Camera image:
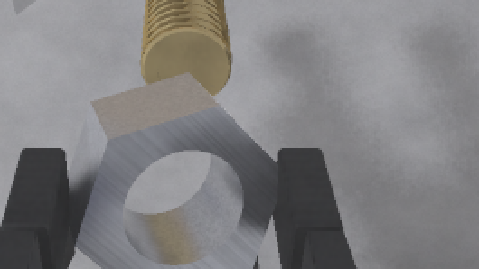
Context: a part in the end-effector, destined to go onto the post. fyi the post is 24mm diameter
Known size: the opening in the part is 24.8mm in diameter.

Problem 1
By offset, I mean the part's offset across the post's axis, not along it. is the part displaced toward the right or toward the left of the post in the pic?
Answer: toward the left
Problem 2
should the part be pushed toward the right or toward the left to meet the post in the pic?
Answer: toward the right
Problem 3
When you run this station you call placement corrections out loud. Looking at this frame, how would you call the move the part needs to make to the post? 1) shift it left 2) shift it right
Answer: 2
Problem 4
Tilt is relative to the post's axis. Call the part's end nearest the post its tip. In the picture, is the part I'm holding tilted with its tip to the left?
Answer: Yes
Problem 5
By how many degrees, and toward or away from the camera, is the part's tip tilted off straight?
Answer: 14 degrees, away from the camera.
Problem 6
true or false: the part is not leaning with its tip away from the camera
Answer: false
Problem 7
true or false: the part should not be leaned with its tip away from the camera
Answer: true
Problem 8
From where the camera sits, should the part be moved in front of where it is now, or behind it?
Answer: in front
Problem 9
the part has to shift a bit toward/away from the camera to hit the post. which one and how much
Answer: toward, 7.3 mm
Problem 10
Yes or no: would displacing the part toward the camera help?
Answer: Yes
